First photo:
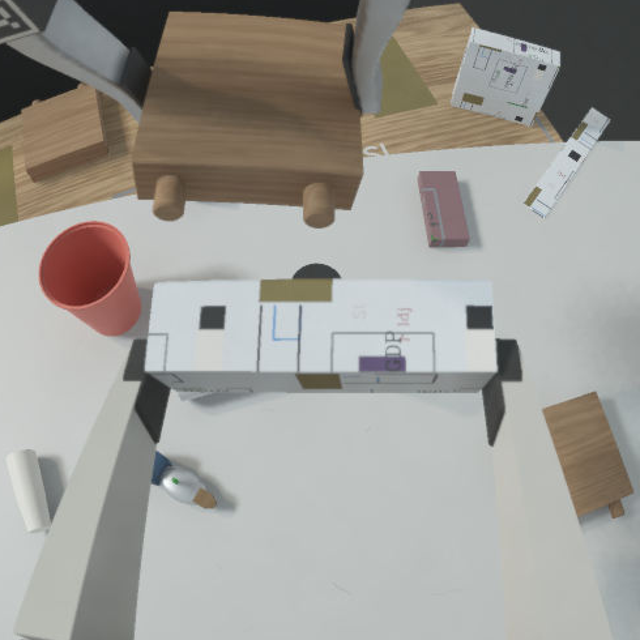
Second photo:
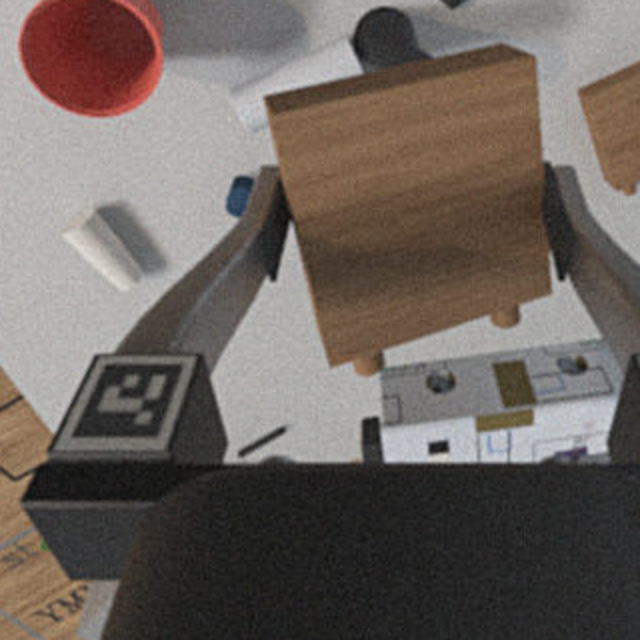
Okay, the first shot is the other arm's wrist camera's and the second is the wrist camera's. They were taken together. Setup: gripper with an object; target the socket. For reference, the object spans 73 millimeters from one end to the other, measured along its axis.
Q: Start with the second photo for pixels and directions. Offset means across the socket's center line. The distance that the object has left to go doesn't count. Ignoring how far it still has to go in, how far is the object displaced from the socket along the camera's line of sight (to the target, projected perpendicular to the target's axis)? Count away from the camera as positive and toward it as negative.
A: -8 mm
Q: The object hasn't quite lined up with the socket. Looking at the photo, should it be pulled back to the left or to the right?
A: It should be pulled back to the right.
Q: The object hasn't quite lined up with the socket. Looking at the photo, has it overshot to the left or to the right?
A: It has overshot to the left.
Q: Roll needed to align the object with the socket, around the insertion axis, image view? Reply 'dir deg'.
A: cw 13
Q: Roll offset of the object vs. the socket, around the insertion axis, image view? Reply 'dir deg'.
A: ccw 13
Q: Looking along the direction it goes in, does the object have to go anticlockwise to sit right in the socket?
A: No
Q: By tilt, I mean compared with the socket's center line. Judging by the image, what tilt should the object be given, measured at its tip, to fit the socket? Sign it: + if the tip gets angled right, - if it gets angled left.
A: -4°
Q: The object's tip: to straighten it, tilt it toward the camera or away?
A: Away, by 6°.
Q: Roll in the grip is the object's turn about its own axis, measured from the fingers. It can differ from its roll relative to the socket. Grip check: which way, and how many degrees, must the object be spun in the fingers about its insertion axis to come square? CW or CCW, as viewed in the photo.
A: CW 19°
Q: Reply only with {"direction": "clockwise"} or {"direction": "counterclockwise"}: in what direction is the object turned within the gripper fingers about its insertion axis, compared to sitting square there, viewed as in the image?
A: {"direction": "counterclockwise"}
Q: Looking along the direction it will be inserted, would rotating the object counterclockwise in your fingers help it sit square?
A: No
